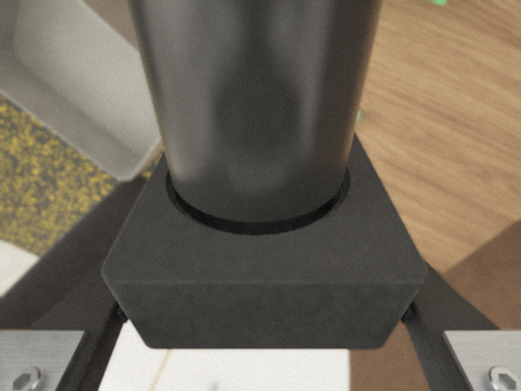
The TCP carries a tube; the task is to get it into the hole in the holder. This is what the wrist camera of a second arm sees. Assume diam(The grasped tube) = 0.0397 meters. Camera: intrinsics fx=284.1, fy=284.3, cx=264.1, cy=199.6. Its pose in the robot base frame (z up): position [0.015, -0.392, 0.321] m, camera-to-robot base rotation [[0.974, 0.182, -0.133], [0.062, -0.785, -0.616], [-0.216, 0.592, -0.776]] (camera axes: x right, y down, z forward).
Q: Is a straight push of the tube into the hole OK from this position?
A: Yes. It's lined up and straight, so guide it straight in.
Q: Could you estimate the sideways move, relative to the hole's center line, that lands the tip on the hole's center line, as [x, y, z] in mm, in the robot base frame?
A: [0.0, 0.0, 0.0]
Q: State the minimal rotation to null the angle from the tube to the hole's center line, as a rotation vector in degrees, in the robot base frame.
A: [0, 0, 0]
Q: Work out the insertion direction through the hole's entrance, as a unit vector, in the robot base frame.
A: [0.05, -1.00, -0.05]
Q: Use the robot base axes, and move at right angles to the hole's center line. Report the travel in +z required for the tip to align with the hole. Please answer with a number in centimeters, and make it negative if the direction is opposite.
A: 0.0
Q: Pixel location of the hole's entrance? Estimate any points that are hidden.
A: [258, 169]
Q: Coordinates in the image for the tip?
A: [258, 162]
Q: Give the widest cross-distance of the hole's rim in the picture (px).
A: 171
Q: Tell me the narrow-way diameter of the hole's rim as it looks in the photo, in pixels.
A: 98
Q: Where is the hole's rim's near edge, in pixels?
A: [259, 229]
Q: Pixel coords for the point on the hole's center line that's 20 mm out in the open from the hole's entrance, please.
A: [256, 83]
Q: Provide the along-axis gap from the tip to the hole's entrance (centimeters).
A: 0.2
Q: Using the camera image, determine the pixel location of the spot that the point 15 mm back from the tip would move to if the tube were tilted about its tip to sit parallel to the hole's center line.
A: [257, 99]
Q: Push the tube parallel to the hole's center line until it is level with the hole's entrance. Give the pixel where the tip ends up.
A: [258, 169]
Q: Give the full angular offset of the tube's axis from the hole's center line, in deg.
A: 0.3
